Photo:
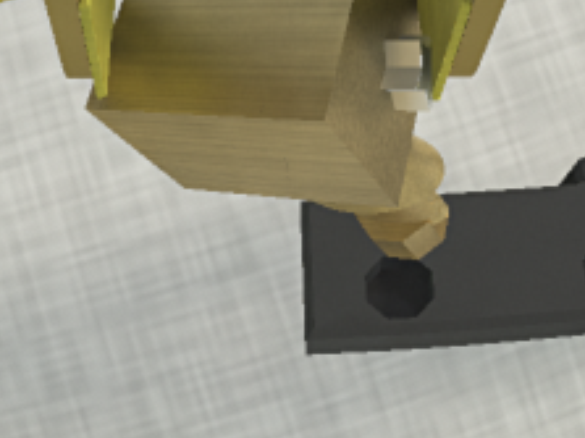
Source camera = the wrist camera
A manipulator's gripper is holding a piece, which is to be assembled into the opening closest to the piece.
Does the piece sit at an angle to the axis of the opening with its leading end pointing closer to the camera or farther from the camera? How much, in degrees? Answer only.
farther, 7°
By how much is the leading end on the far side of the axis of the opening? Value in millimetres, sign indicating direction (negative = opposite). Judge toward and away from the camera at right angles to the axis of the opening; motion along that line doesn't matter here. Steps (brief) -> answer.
Leading end at (412, 224), opening at (399, 286)
Gap along the axis ≈ 28.3 mm
Pushed straight in, it lands at (402, 269)
Its miss has a component of 17.2 px farther from the camera
Scale that way ≈ 3.78 px/mm
Offset = 17.2 / 3.78 = 4.6 mm
Answer: 4.6
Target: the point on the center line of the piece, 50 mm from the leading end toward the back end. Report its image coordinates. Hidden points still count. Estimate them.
(331, 129)
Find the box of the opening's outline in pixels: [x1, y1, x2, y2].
[365, 254, 434, 319]
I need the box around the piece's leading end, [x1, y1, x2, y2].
[377, 190, 447, 258]
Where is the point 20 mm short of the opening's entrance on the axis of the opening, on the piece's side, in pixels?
(406, 256)
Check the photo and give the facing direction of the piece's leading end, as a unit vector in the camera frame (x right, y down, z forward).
[0.45, 0.50, 0.74]
